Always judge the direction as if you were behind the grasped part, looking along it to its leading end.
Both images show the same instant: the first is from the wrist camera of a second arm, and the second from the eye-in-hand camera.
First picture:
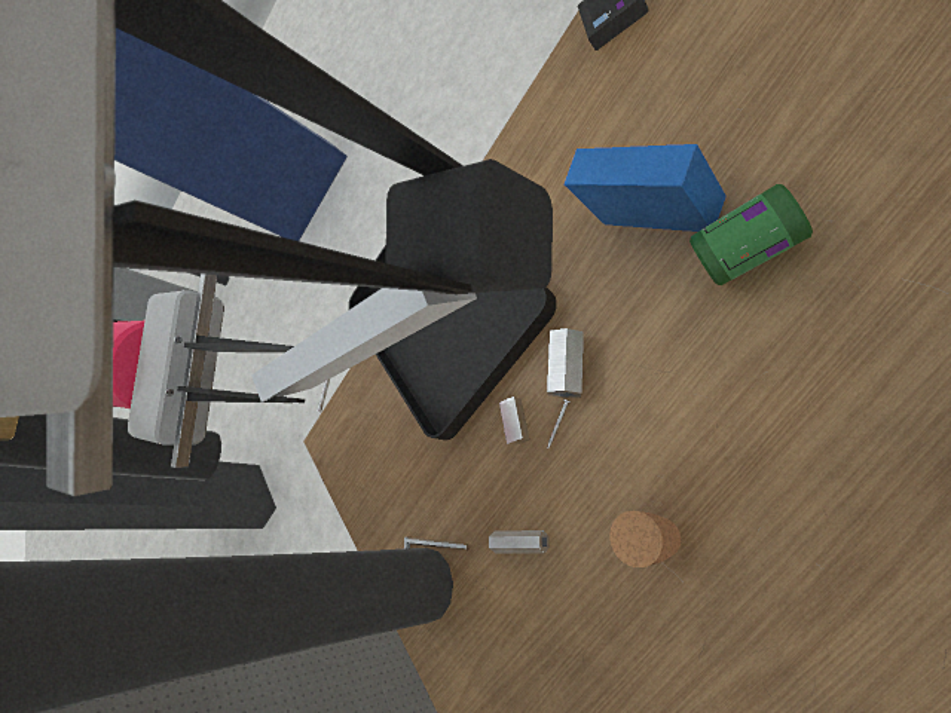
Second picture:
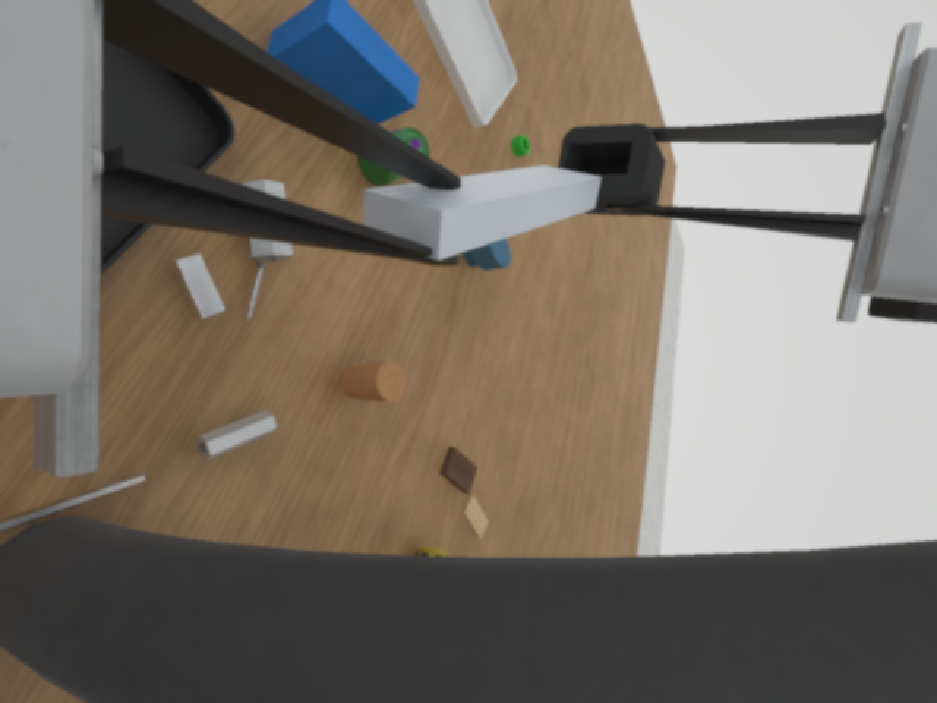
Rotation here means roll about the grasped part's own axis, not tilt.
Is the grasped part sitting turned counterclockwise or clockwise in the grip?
Clockwise
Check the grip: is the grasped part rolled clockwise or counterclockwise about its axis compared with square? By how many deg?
Clockwise, 19 degrees
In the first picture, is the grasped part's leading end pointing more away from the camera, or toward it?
Toward
